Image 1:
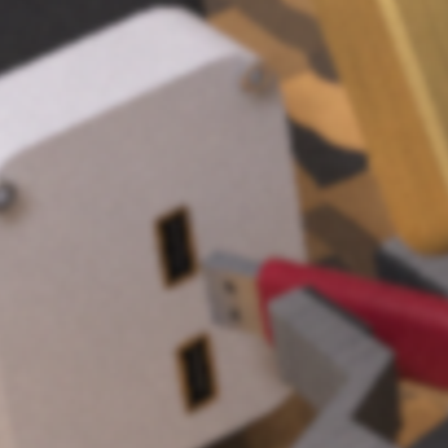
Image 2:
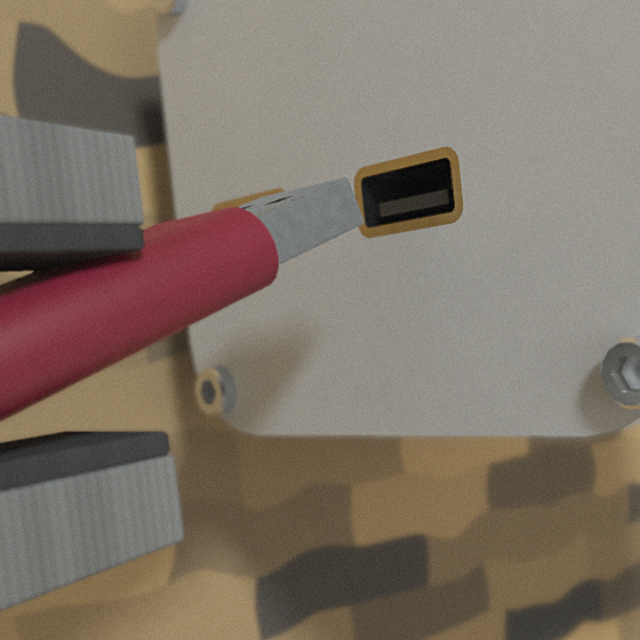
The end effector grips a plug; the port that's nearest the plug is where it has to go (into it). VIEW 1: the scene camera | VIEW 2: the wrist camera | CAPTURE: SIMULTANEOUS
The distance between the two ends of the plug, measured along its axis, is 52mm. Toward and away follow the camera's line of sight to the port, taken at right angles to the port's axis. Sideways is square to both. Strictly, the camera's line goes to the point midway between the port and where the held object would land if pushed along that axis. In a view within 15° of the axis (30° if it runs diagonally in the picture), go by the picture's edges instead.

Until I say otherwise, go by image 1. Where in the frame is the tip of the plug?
[212, 286]

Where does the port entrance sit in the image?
[176, 247]

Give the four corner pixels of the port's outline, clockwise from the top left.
[157, 221], [184, 208], [194, 272], [168, 285]

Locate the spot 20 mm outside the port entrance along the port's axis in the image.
[245, 297]

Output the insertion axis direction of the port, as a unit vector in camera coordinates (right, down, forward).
[-0.63, -0.38, 0.67]

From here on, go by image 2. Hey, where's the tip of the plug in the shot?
[313, 209]

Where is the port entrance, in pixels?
[406, 194]

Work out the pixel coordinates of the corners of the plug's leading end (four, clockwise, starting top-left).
[263, 196], [349, 175], [366, 222], [280, 239]

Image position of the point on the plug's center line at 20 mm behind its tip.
[133, 288]

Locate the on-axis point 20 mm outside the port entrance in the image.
[225, 184]

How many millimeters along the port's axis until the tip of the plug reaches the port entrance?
7.9 mm

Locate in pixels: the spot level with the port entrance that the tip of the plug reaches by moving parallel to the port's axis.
[376, 211]

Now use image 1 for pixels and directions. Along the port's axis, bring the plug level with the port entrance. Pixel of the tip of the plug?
[185, 267]

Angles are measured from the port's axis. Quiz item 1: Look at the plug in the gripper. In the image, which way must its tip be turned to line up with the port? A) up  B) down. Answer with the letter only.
A

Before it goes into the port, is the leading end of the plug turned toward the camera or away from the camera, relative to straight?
toward

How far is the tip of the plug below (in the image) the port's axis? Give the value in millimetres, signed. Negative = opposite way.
+1.7

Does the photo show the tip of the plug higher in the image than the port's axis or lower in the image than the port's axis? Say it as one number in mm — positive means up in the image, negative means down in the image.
-1.7

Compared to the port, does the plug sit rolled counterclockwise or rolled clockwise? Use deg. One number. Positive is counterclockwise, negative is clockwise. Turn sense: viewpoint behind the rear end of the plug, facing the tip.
0

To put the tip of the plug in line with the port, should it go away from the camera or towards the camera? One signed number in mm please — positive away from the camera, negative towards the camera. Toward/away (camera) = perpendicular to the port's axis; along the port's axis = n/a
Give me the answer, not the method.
-4.2

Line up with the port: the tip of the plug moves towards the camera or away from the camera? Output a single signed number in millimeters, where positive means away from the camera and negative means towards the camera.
-4.2
